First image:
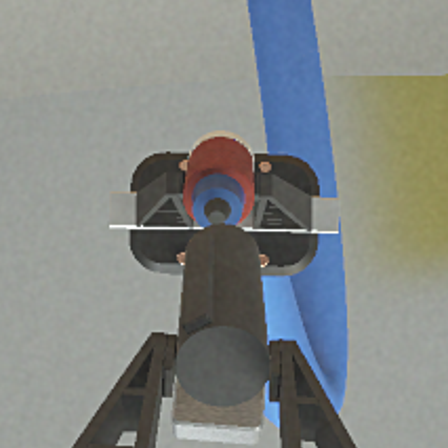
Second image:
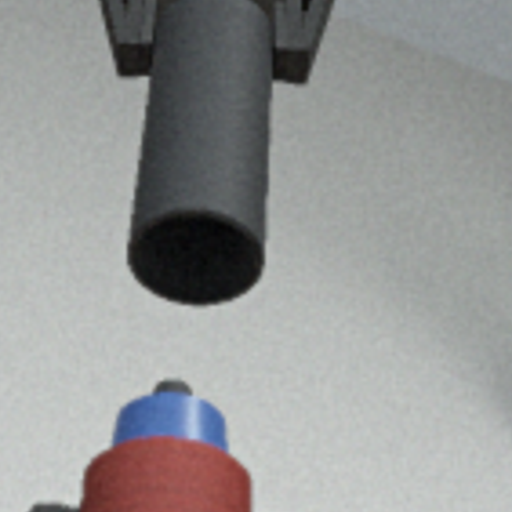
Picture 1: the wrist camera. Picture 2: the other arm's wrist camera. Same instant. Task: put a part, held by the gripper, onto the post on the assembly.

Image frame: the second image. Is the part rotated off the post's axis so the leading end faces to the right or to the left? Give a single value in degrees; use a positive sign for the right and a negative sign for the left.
-2
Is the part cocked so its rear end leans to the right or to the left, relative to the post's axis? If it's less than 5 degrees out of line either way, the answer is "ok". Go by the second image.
ok
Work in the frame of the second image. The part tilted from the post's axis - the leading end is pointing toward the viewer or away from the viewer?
toward
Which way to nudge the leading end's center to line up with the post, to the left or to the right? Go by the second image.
left
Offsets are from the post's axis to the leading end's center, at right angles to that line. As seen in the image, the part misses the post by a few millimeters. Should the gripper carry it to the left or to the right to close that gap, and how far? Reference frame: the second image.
To the left, 2.1 mm
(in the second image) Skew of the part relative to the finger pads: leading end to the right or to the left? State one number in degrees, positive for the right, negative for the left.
-2
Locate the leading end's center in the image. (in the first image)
[222, 257]
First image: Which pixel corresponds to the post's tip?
[216, 218]
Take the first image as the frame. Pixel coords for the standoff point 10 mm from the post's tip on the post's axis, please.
[215, 234]
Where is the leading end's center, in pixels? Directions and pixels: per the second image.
[195, 260]
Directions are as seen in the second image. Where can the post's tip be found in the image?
[172, 389]
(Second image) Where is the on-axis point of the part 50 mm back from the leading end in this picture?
[214, 46]
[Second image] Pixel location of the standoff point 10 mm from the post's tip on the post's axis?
[176, 329]
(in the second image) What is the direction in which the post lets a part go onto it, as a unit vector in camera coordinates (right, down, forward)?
[-0.03, 0.86, -0.50]
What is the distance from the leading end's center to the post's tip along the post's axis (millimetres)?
22.2 mm
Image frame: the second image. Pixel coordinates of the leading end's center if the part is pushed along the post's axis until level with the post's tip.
[189, 389]
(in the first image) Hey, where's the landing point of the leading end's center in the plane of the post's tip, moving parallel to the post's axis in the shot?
[224, 219]
